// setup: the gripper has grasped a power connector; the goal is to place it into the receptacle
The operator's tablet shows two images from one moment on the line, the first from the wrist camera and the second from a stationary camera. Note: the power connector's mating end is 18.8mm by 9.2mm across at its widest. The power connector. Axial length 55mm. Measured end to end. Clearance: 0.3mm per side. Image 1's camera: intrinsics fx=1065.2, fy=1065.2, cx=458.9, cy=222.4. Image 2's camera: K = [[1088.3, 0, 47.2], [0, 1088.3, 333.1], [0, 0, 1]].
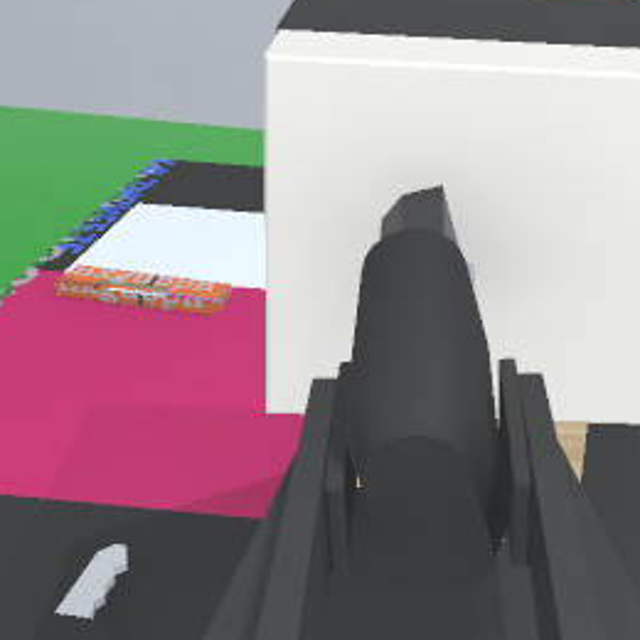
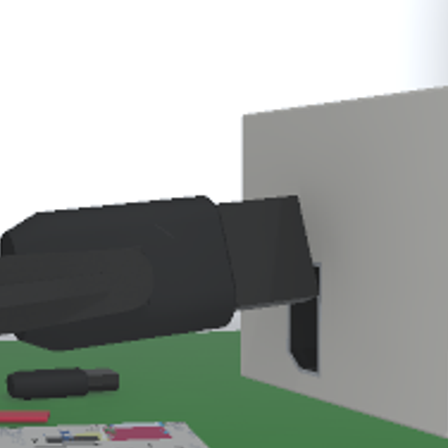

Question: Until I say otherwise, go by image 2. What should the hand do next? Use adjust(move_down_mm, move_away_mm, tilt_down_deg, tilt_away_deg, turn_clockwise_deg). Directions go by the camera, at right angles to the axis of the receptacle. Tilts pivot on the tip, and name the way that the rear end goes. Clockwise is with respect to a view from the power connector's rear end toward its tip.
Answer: adjust(12.2, 0.0, -4, -1, 17)
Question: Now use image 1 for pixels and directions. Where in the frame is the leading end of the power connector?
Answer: (426, 253)
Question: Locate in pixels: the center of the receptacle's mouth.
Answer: (431, 330)
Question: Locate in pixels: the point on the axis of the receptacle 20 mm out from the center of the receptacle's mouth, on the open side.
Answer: (434, 400)
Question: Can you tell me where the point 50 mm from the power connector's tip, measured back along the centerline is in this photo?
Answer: (428, 483)
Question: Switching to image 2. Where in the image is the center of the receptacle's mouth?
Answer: (303, 317)
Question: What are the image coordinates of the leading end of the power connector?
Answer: (296, 251)
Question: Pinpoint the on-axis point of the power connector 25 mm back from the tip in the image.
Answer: (173, 266)
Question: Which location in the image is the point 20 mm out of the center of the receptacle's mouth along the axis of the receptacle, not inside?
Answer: (206, 323)
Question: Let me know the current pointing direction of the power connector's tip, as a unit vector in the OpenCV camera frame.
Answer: [0.94, -0.13, 0.31]
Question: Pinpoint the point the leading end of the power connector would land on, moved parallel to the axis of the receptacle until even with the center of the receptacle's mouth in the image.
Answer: (300, 251)
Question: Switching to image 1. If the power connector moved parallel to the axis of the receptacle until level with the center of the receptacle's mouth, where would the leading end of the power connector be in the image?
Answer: (426, 250)
